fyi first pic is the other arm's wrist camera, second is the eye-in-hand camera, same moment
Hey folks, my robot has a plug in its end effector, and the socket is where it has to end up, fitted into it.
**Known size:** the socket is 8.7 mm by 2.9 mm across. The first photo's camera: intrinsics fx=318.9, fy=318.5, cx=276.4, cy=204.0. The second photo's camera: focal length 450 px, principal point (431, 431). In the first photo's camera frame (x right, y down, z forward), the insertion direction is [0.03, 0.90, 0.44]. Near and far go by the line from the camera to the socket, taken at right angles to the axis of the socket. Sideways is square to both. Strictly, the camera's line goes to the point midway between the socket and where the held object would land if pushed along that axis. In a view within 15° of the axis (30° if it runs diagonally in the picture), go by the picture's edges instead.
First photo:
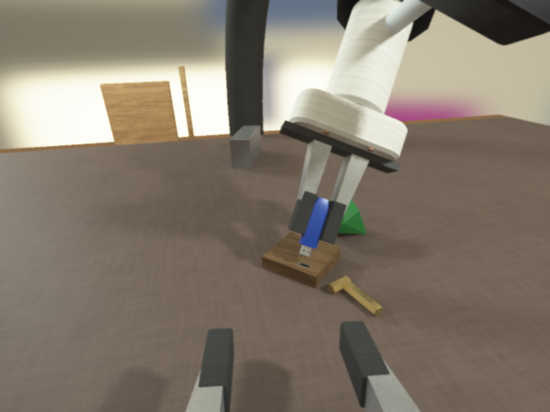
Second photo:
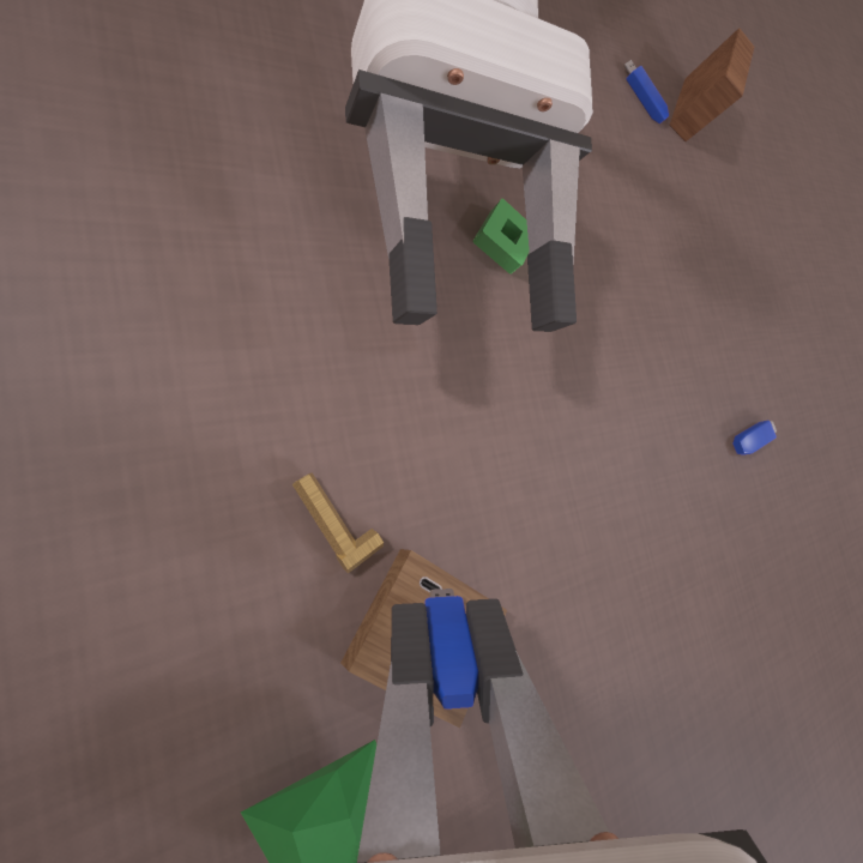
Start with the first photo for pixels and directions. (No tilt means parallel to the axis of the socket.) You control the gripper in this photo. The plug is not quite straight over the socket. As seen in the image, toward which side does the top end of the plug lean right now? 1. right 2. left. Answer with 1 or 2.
1
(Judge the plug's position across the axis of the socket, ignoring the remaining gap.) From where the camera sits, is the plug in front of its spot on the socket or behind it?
behind
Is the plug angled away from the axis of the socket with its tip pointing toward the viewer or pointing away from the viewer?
toward
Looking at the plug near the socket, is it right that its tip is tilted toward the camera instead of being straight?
Yes
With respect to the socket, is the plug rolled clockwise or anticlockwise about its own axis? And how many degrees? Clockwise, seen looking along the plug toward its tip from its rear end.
anticlockwise, 38 degrees
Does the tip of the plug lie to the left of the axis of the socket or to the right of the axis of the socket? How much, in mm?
0 mm
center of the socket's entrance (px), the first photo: (304, 265)
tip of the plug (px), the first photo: (304, 255)
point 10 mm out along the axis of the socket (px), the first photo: (304, 254)
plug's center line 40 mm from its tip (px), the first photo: (321, 203)
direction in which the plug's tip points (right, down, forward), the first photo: [-0.32, 0.95, -0.05]
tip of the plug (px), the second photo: (441, 591)
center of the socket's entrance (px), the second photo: (430, 586)
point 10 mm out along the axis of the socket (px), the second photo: (443, 589)
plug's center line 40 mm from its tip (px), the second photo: (456, 690)
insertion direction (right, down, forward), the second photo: [-0.43, 0.18, 0.88]
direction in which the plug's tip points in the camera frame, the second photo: [-0.07, -0.29, 0.95]
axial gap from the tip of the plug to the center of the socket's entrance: 8 mm
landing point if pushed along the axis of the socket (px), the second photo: (431, 588)
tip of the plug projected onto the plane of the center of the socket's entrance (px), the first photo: (304, 264)
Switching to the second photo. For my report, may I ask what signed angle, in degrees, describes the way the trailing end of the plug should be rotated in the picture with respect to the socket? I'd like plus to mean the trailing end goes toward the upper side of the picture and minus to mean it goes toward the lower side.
+33°
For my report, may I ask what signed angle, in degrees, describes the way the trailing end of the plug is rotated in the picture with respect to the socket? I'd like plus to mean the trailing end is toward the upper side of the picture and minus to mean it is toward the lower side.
-33°
